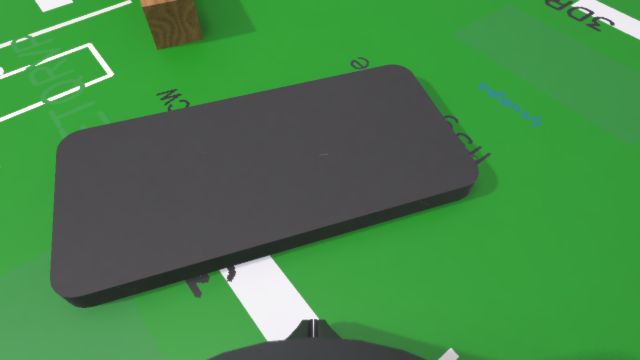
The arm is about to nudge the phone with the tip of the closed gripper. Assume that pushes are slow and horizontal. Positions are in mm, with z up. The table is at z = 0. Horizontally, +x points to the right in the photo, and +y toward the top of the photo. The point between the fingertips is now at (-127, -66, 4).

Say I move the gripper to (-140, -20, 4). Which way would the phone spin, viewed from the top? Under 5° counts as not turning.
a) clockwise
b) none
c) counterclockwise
b

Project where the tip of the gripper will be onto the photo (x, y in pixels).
(277, 193)

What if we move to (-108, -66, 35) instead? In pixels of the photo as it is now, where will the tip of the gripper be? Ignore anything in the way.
(400, 290)

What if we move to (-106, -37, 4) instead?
(379, 238)

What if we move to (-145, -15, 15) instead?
(260, 165)
